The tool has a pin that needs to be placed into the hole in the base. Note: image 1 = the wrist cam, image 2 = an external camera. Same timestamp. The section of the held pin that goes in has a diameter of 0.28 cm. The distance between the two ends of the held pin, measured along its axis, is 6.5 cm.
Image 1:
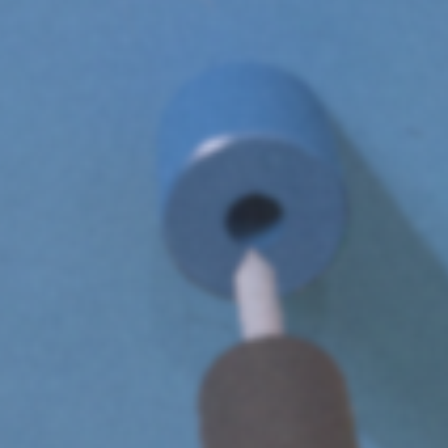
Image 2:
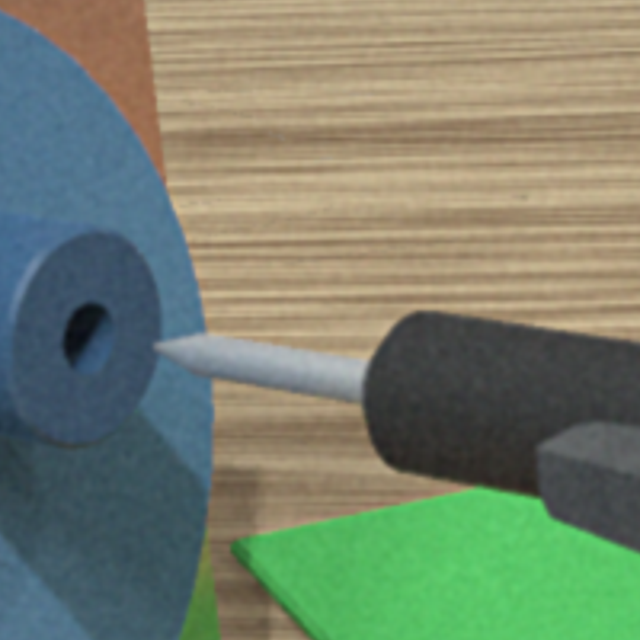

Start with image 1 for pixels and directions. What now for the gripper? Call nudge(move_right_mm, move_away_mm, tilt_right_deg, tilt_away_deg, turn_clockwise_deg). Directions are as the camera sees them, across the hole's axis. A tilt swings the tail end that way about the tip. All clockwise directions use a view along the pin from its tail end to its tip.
nudge(0.6, 0.6, 0, 0, 0)
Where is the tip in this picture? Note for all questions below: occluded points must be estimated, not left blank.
(252, 253)
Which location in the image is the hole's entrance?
(255, 220)
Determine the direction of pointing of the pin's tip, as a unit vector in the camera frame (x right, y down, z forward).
[0.00, -0.48, 0.88]
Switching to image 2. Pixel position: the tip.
(155, 347)
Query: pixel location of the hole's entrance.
(88, 338)
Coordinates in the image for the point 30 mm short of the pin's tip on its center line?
(520, 409)
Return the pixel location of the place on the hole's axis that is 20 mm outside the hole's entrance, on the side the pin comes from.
(315, 377)
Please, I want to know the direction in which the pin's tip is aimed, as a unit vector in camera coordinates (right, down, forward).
[-0.74, -0.13, 0.66]
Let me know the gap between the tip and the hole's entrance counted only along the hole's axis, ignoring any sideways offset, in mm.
6.8 mm
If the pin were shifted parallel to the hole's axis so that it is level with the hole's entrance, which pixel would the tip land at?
(81, 334)
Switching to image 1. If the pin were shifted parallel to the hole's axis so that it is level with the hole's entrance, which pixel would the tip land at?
(247, 215)
